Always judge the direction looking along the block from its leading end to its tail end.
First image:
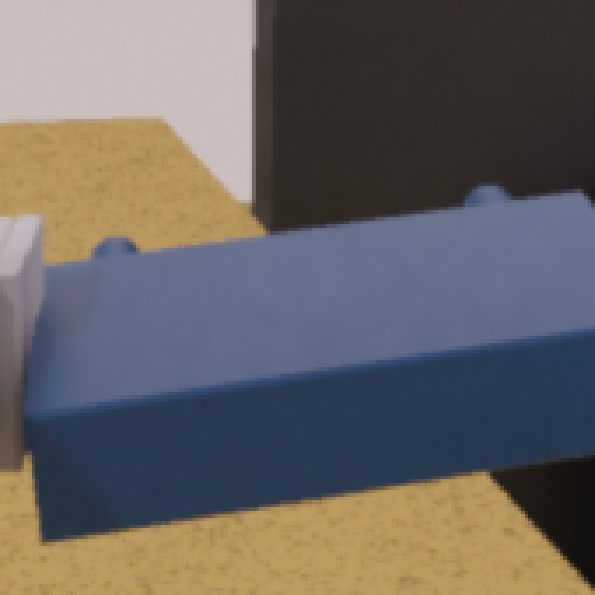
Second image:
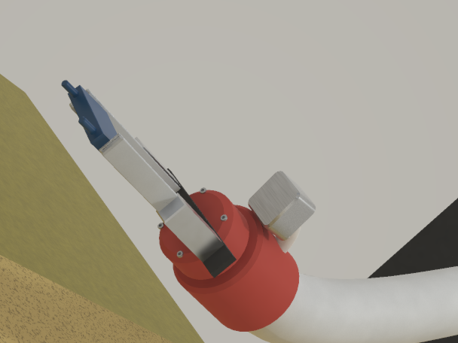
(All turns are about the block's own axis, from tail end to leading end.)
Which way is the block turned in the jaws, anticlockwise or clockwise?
clockwise
